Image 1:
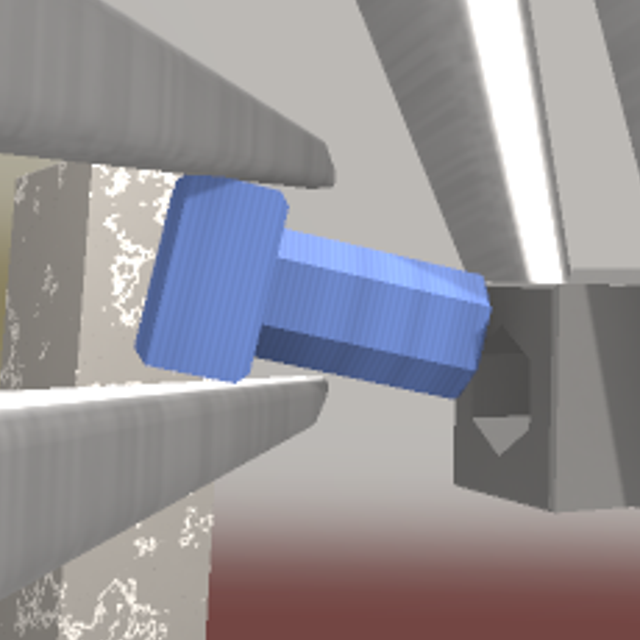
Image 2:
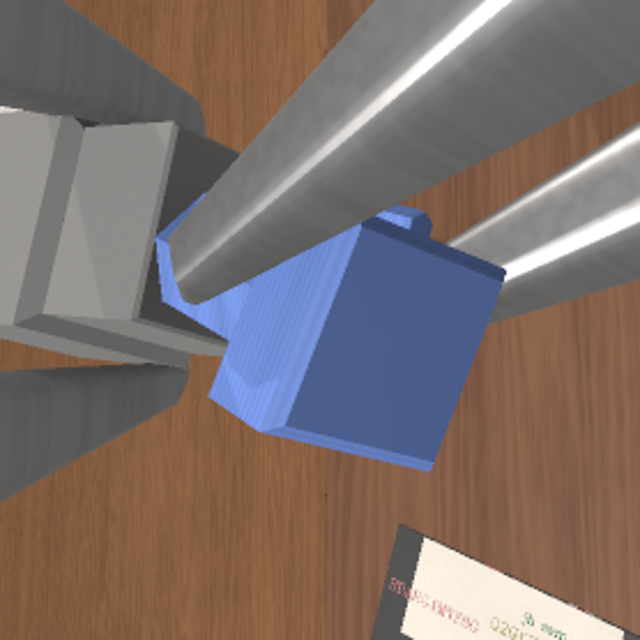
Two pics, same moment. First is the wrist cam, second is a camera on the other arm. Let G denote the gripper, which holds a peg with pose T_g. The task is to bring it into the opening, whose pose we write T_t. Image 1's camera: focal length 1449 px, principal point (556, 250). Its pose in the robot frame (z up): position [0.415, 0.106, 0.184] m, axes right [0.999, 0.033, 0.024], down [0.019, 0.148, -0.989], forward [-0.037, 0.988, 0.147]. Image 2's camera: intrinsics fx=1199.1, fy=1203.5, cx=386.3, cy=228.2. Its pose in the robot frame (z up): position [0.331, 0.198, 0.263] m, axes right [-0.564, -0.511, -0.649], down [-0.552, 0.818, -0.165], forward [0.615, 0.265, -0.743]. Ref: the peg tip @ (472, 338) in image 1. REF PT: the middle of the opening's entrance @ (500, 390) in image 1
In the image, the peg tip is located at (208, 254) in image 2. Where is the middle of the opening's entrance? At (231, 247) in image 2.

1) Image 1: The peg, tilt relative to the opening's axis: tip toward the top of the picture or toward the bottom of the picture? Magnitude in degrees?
down, 13°

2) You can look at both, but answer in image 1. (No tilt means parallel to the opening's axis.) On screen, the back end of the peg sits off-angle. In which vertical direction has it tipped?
Up

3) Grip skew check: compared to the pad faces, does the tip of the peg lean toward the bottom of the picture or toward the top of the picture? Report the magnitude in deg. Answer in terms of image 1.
down, 11°

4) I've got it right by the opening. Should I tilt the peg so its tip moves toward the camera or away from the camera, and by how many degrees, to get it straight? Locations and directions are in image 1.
Tip away from the camera, 15°

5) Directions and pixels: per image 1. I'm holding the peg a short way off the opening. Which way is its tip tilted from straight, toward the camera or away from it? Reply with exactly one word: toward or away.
toward

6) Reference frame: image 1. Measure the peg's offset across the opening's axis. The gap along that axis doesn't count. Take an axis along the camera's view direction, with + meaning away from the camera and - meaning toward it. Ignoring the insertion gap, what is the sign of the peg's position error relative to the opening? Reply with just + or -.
+

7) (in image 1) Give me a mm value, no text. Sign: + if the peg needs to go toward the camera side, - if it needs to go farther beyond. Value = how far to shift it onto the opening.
1.5
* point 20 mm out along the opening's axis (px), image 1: (288, 396)
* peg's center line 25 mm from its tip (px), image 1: (192, 275)
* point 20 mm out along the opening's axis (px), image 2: (408, 252)
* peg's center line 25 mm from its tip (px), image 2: (373, 337)
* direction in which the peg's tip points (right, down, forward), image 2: [-0.59, -0.22, 0.78]
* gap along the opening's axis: 1.9 mm
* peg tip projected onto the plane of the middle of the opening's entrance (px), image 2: (192, 254)
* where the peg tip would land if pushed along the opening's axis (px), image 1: (491, 338)
